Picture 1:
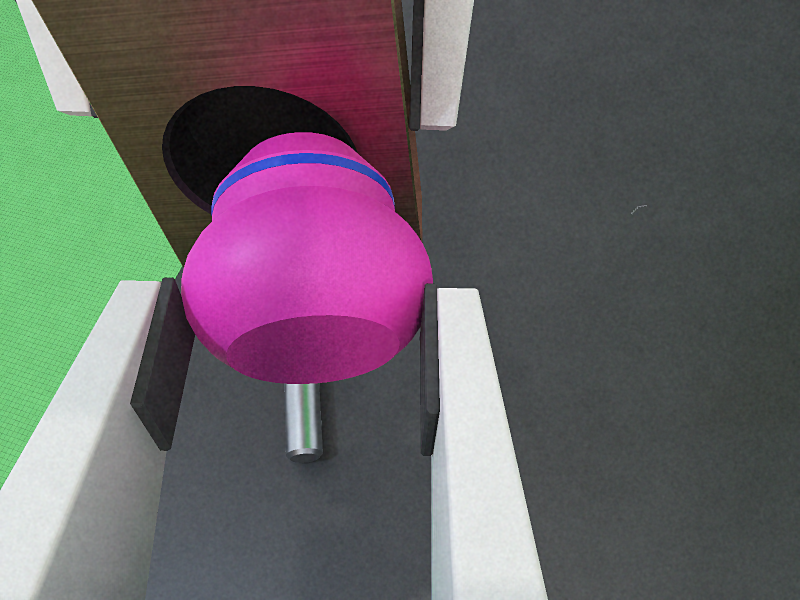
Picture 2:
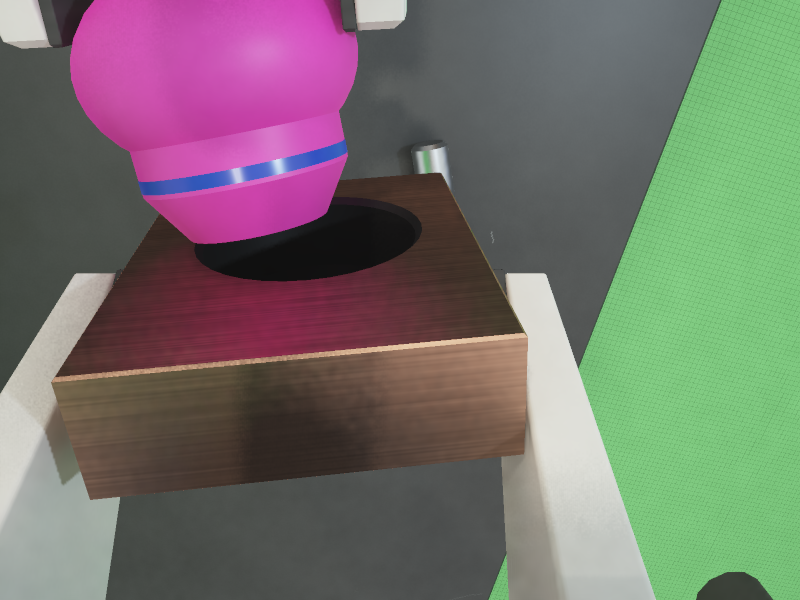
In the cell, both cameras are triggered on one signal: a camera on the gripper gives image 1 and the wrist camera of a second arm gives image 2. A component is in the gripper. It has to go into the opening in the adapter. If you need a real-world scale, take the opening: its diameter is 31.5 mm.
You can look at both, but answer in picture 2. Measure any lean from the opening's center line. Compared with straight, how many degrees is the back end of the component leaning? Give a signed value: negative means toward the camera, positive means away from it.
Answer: +10.1°

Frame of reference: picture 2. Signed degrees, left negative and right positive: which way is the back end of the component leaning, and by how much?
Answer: -5.5°

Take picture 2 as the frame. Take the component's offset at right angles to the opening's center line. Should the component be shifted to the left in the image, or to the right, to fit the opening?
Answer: It should be shifted to the right.

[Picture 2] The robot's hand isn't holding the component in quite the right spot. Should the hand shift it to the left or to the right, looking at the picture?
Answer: It should shift it to the right.
